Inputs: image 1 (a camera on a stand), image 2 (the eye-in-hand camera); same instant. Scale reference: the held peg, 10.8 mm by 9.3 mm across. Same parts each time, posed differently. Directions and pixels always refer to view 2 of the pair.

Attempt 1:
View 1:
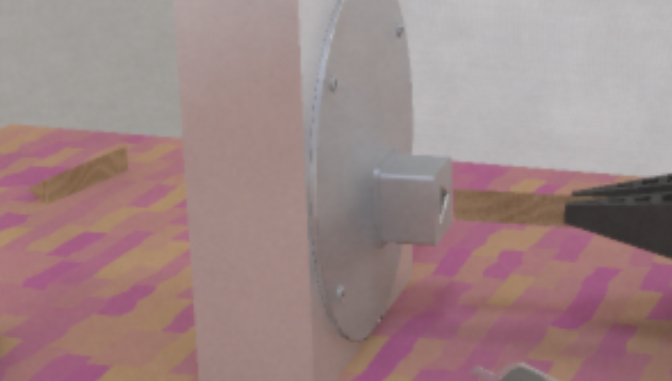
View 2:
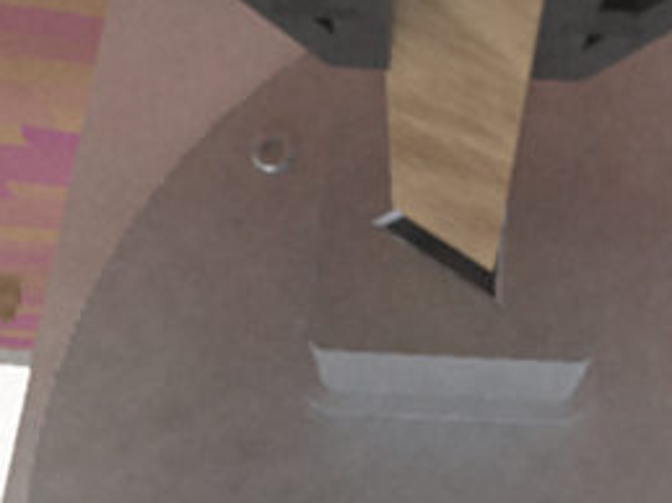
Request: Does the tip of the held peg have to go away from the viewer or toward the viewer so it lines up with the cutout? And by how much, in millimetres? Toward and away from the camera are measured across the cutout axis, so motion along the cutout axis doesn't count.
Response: 0 mm
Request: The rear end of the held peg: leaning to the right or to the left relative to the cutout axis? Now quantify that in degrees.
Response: 0.0 deg
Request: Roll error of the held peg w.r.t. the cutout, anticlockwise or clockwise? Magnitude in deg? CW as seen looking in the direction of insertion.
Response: 0.0 deg
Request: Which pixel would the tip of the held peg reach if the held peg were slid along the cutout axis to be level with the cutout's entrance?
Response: [459, 227]

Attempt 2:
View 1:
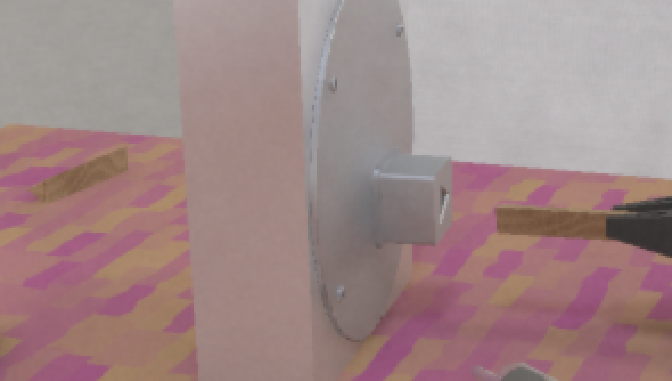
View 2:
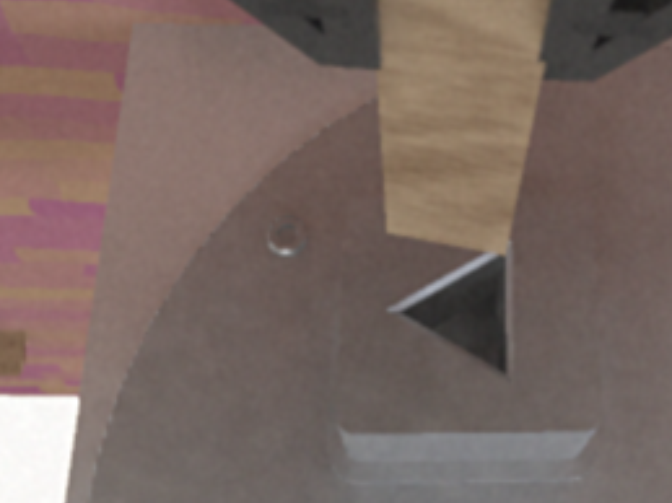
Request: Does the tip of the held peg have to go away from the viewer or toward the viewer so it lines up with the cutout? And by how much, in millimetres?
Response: toward, 4 mm
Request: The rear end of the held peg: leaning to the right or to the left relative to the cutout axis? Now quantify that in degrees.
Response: 0.0 deg
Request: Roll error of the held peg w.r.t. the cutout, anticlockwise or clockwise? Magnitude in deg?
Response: anticlockwise, 19.0 deg
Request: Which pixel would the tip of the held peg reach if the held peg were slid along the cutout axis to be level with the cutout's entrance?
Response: [448, 267]

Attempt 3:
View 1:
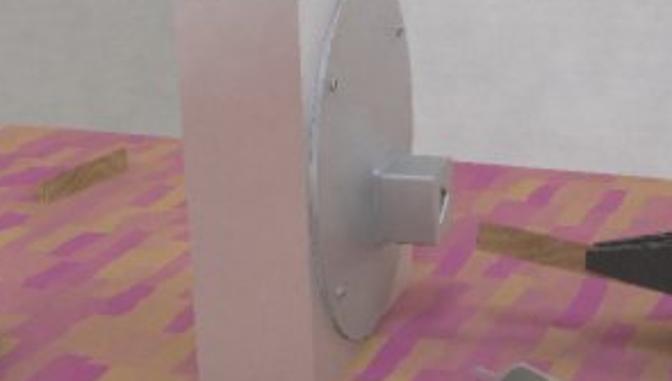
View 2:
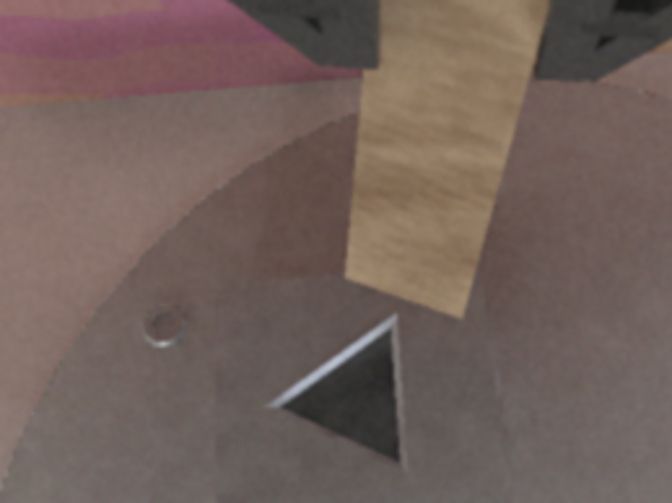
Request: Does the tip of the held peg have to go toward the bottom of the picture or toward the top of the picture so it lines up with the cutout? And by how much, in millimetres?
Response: down, 8 mm
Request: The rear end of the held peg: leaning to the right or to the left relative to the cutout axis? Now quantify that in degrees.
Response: right, 4.2 deg
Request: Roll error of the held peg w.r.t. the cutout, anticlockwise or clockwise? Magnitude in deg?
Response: anticlockwise, 5.3 deg
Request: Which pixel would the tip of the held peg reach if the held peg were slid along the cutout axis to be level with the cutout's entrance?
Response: [415, 308]

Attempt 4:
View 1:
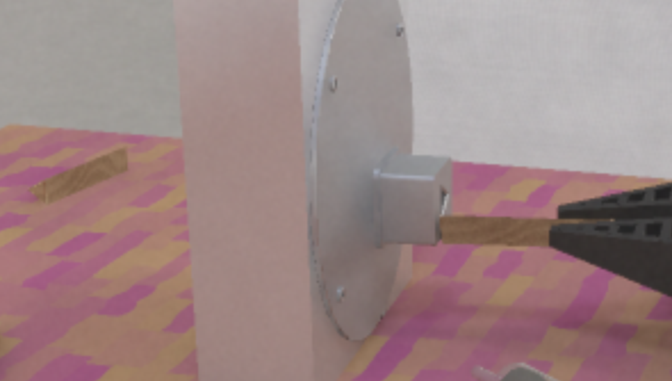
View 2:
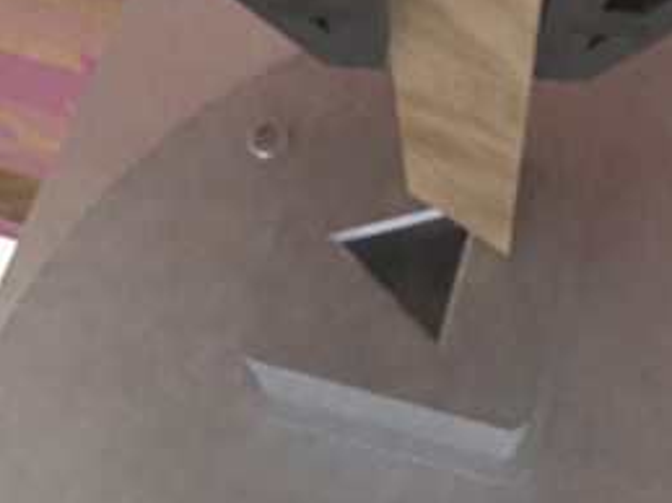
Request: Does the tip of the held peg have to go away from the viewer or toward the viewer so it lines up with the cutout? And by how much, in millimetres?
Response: toward, 6 mm
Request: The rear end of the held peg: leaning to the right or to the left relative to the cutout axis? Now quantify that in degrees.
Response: left, 0.9 deg
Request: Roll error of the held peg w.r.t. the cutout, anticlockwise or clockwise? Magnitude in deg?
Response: anticlockwise, 12.3 deg
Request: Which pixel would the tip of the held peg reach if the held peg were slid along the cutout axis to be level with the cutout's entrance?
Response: [476, 197]

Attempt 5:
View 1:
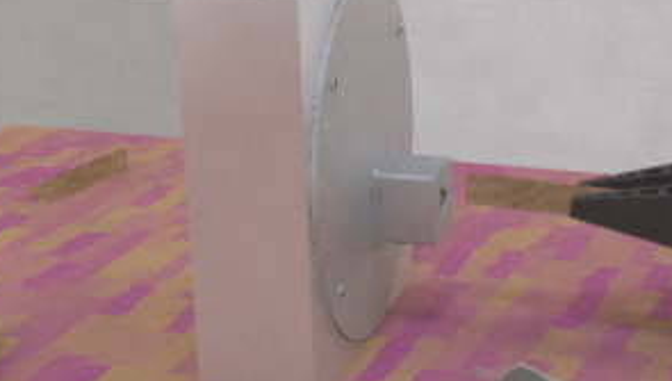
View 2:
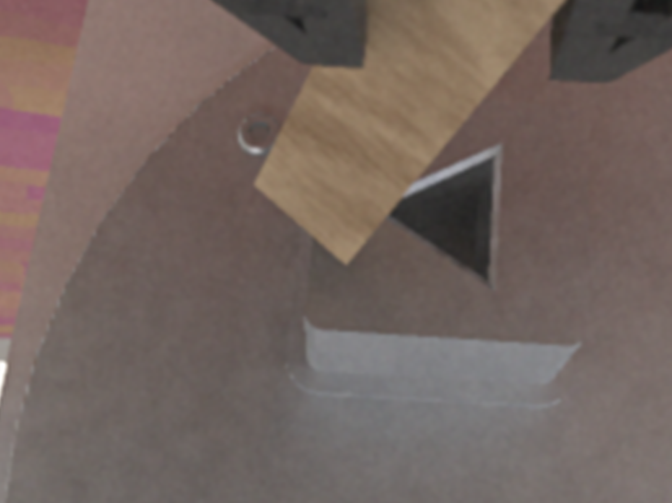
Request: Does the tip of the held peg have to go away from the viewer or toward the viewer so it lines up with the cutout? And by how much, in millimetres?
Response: away, 3 mm
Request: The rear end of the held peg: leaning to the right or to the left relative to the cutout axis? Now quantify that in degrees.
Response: right, 11.2 deg
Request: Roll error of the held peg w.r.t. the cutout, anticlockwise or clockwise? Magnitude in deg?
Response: clockwise, 4.2 deg
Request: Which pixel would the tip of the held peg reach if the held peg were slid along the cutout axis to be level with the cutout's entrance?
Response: [321, 221]

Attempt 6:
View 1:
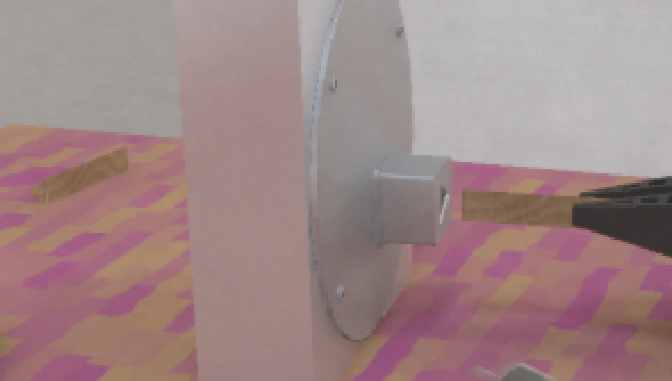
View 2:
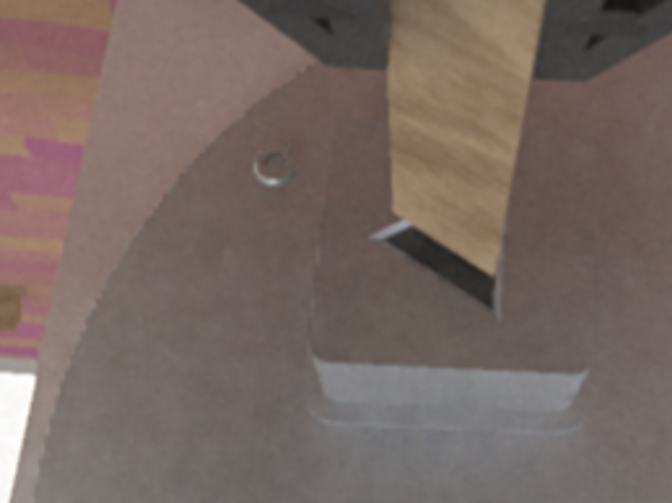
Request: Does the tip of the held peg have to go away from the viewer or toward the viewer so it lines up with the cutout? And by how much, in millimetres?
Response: 0 mm
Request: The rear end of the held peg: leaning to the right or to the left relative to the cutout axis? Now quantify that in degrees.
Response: 0.0 deg
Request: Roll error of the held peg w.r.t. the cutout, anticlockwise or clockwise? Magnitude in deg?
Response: 0.0 deg
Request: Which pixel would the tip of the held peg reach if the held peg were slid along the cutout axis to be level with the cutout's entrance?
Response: [459, 241]
